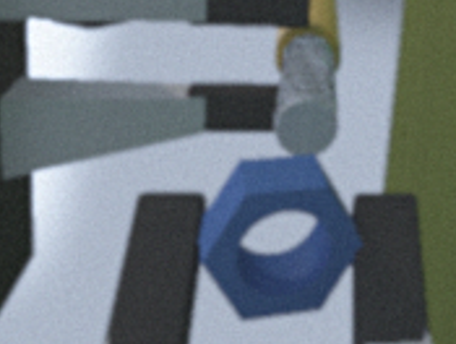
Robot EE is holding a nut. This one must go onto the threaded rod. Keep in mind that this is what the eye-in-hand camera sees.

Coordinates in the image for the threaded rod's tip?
(306, 129)
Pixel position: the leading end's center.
(275, 214)
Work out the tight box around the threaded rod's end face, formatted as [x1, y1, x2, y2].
[274, 100, 337, 157]
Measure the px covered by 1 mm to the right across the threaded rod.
5.5
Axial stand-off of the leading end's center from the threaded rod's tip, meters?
0.026 m
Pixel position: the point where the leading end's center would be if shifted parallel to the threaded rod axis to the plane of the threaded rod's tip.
(282, 136)
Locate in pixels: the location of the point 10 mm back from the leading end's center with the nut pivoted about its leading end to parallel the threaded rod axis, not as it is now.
(271, 254)
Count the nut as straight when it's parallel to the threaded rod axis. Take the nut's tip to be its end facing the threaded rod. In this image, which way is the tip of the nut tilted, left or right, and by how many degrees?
Left, 10 degrees
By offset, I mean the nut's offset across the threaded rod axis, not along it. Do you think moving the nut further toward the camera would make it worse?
No
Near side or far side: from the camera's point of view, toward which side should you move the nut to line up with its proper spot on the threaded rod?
Near side
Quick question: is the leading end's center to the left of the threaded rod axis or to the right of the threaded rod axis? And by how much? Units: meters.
0.004 m left
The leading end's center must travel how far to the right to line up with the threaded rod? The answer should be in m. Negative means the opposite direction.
0.004
